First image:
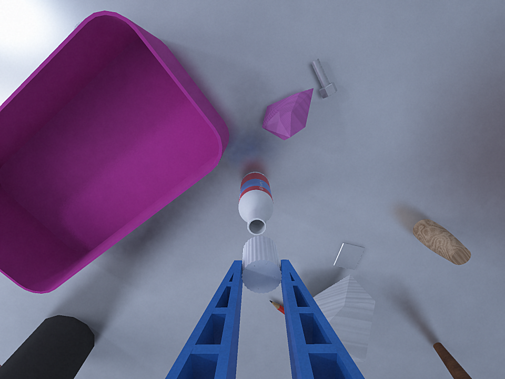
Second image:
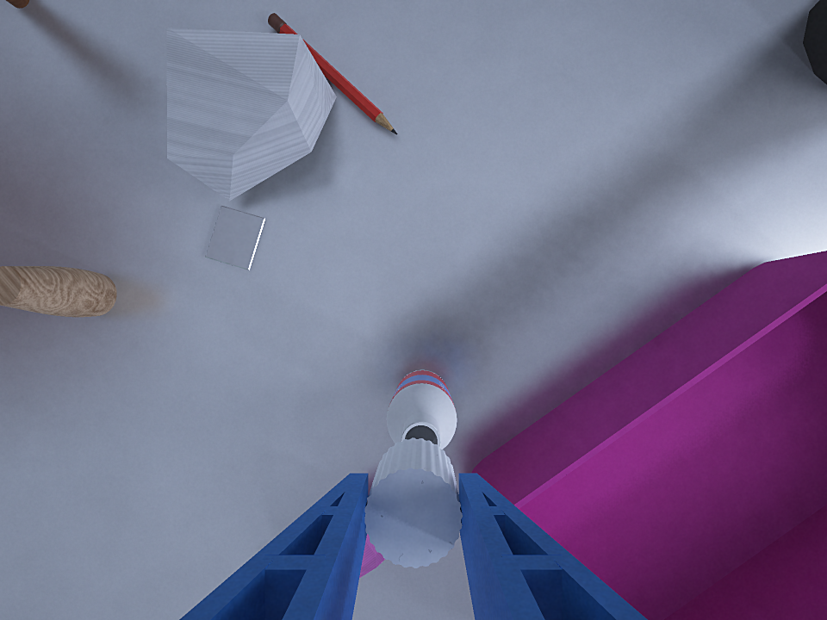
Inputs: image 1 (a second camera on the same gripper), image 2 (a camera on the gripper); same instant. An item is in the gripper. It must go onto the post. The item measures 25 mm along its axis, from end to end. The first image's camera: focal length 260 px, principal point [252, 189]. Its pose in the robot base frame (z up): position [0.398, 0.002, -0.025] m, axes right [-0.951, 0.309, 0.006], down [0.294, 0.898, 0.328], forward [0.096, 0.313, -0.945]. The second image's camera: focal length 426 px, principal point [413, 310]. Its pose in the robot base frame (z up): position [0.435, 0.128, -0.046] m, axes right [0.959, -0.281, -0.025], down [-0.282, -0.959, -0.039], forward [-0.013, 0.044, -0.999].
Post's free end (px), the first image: [257, 226]
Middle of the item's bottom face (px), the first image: [260, 250]
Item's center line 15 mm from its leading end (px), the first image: [261, 265]
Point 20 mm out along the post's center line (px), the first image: [257, 240]
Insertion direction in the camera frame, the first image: [-0.01, -0.33, 0.94]
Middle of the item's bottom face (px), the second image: [415, 477]
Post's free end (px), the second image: [421, 442]
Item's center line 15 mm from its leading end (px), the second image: [414, 498]
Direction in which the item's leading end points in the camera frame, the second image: [0.03, 0.04, 1.00]
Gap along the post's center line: 33.7 mm
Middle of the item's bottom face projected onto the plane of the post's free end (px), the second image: [417, 443]
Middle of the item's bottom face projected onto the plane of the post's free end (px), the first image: [258, 226]
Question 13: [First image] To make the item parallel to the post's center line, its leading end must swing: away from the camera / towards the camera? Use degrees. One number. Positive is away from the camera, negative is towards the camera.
0
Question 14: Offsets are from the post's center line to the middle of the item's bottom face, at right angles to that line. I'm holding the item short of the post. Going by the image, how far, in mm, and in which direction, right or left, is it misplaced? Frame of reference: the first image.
1.3 mm, right
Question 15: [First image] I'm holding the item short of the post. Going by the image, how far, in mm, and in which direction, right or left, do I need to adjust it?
1.3 mm, left
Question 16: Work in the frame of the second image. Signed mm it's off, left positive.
1.3 mm
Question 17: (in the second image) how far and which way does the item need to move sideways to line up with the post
1.3 mm right
